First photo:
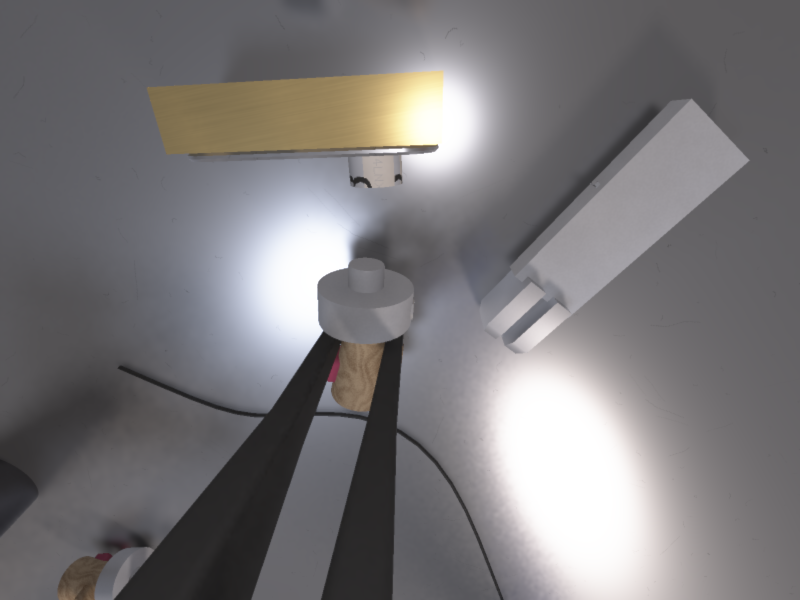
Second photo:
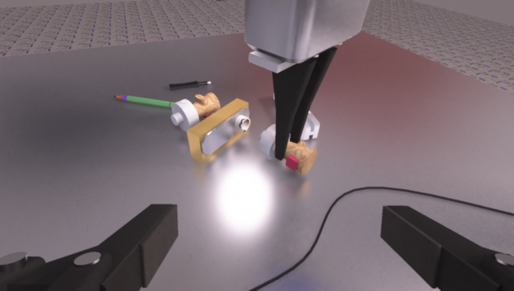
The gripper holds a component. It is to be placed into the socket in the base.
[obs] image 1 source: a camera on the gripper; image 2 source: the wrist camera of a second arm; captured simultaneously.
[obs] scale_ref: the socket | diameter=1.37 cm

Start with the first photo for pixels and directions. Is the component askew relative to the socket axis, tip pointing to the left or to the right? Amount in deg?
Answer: Right, 6 deg
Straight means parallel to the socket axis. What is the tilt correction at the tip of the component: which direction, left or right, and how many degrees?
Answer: Left, 6°
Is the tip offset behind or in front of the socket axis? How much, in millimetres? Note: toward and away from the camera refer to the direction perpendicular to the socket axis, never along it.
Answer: 0 mm
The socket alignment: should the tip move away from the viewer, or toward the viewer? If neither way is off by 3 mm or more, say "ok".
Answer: ok
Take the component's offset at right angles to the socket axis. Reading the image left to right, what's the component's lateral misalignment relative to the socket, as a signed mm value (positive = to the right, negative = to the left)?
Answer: -5 mm
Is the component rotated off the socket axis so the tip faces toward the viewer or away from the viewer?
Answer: Toward
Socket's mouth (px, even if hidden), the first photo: [376, 183]
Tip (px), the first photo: [366, 264]
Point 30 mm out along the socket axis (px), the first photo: [382, 268]
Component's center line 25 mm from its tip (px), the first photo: [364, 322]
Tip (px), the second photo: [263, 135]
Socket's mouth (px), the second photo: [245, 125]
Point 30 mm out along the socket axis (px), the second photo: [267, 134]
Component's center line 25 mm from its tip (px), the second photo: [281, 146]
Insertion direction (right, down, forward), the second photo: [-0.82, -0.39, 0.42]
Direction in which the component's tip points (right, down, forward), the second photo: [-0.75, -0.46, 0.47]
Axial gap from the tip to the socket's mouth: 28 mm
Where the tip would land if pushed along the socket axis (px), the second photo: [242, 126]
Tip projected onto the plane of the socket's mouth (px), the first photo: [359, 184]
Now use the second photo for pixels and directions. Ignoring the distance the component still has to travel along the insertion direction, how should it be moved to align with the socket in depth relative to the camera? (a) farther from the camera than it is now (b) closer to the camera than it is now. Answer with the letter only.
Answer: a
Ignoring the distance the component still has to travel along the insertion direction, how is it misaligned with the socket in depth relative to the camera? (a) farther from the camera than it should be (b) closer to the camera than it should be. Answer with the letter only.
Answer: b
